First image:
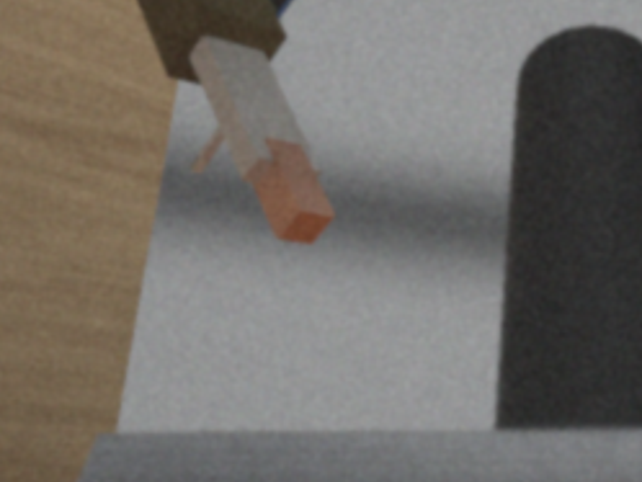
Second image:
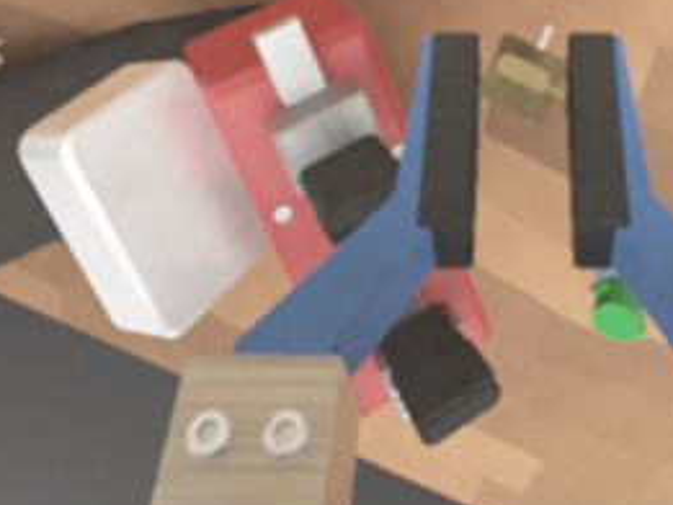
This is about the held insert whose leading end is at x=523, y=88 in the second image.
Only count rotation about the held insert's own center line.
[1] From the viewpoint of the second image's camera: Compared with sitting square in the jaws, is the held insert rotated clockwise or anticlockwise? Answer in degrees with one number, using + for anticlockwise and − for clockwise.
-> -25.4
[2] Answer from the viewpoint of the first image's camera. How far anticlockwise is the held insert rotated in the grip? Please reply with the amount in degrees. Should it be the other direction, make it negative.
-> +25.4
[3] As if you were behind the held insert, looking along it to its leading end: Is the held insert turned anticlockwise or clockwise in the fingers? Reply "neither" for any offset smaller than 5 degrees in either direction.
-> Clockwise
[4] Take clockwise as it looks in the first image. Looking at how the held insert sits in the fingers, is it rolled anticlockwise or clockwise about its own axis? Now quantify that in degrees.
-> 25.4 degrees anticlockwise
